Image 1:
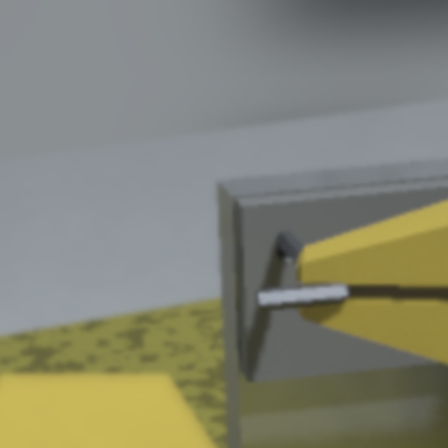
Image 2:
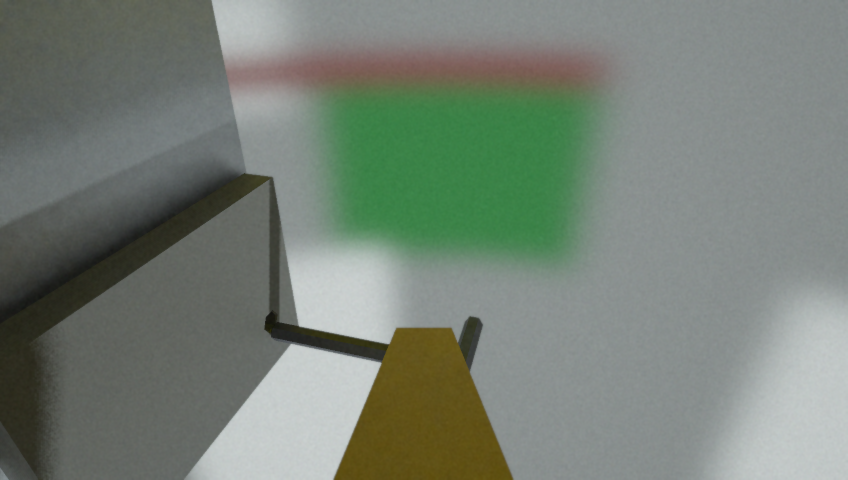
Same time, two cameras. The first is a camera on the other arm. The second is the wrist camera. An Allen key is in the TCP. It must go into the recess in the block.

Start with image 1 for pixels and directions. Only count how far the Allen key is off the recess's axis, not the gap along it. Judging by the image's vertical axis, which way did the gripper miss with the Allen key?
Up
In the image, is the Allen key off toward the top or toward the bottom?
Top
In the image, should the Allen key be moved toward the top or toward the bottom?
Bottom
